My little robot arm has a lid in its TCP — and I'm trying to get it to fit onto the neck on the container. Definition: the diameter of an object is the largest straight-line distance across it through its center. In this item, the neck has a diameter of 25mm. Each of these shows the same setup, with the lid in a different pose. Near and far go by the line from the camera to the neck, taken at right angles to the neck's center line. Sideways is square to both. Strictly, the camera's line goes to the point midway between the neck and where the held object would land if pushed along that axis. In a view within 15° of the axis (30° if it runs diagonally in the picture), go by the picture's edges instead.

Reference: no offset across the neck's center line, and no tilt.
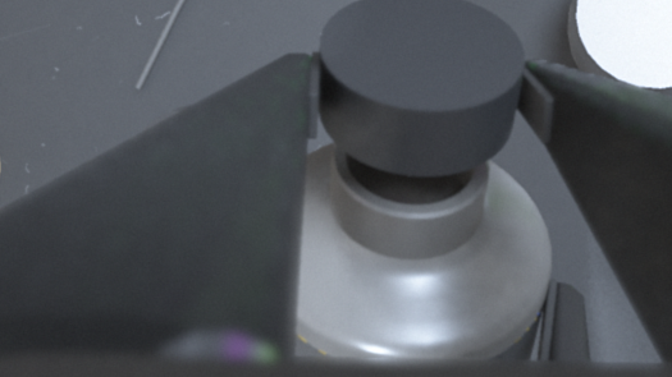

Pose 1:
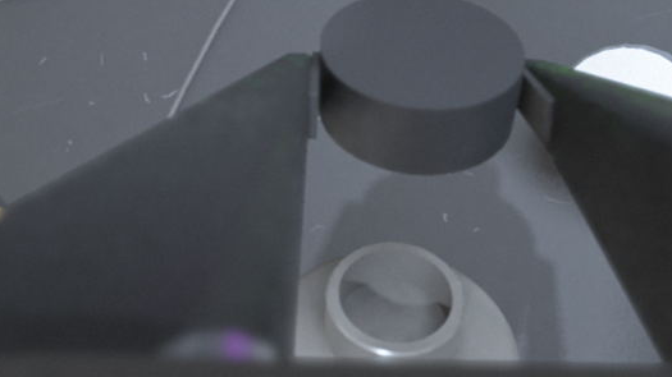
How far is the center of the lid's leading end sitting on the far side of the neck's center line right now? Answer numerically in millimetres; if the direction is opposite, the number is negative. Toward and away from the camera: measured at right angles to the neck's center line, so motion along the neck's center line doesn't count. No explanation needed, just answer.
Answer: -0.2
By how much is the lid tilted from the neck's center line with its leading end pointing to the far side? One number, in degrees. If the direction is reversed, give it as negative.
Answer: -0.5

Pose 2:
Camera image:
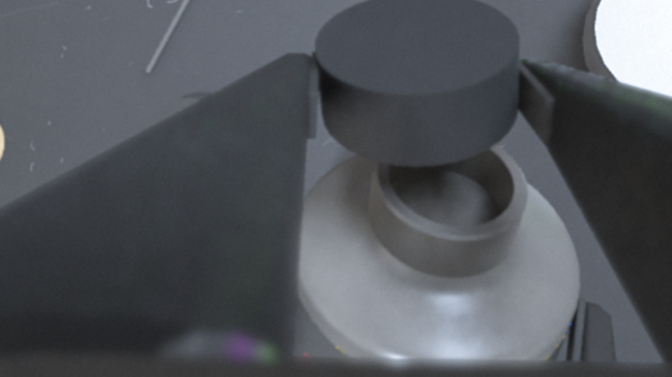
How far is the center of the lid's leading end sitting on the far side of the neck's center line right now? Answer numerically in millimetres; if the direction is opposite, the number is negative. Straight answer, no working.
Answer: -1.7
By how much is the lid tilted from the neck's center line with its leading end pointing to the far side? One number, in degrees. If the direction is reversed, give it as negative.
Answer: -5.4

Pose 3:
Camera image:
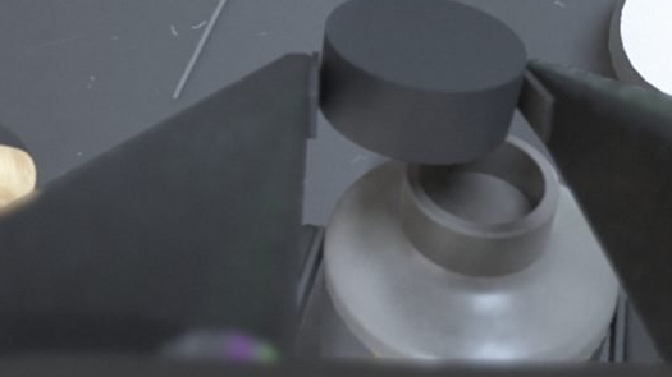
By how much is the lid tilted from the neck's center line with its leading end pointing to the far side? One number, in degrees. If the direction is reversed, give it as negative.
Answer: -7.4

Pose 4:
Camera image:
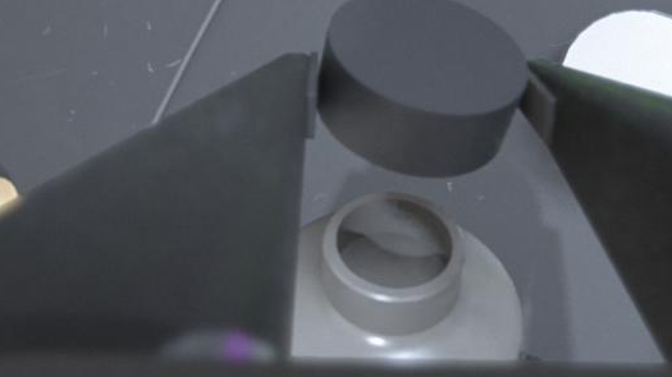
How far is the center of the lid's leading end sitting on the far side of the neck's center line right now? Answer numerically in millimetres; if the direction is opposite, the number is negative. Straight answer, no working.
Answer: -2.8

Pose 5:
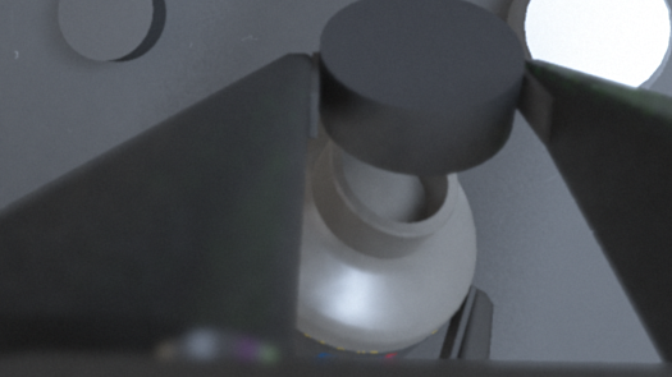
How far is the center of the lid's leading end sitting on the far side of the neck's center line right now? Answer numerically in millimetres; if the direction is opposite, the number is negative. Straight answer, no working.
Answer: -7.8
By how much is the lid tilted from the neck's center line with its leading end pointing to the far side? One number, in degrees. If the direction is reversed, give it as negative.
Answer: -2.3

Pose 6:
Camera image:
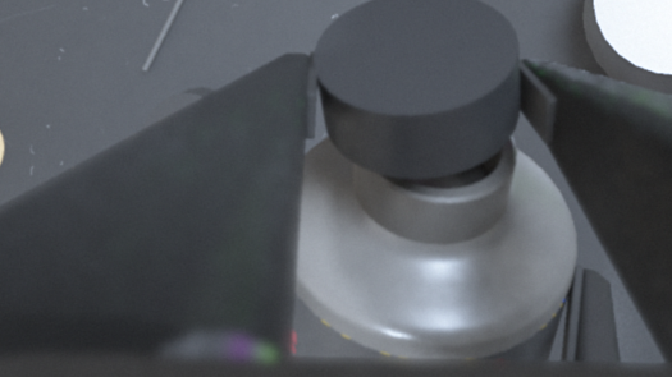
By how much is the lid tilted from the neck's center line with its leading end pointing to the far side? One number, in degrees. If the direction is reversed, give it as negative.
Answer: 1.8
